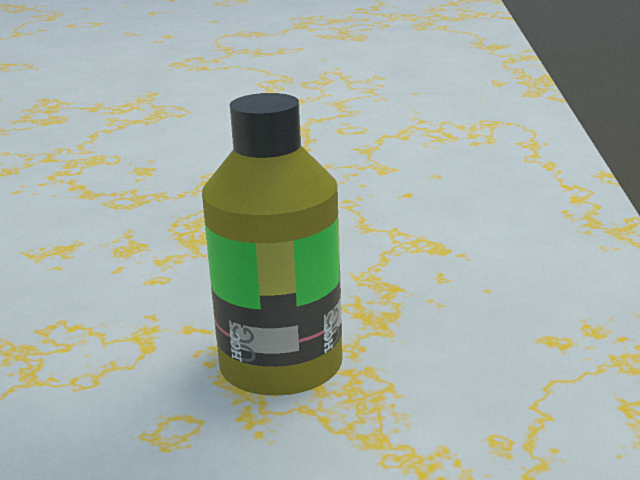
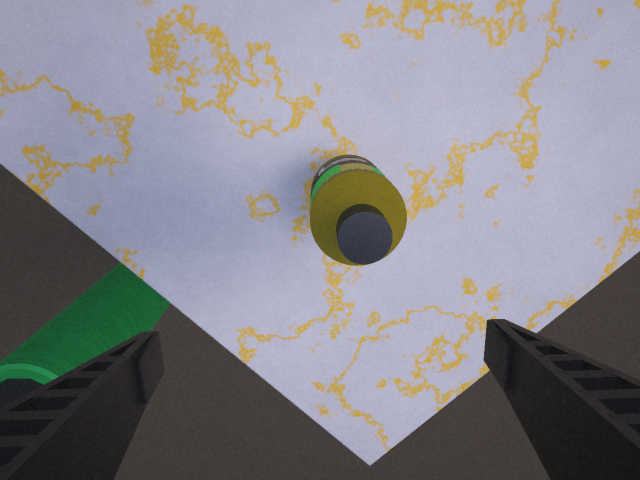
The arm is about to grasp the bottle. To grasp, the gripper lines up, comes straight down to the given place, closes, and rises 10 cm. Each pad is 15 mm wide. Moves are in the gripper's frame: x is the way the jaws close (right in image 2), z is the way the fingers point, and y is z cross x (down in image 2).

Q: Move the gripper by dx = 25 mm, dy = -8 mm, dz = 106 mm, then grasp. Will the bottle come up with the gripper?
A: Yes.

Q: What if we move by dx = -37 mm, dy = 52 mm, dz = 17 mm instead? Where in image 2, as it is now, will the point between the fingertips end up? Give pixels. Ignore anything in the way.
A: (232, 444)

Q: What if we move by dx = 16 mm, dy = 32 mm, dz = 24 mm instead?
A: (366, 385)

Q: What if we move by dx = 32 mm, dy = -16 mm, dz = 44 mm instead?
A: (400, 250)

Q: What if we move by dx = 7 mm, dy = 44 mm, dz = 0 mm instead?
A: (346, 456)

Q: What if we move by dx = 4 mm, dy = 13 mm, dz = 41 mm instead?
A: (331, 322)

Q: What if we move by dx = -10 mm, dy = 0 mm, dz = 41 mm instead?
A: (297, 293)

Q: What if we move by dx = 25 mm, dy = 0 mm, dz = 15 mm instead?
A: (392, 320)

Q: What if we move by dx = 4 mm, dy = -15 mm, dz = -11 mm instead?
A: (337, 319)
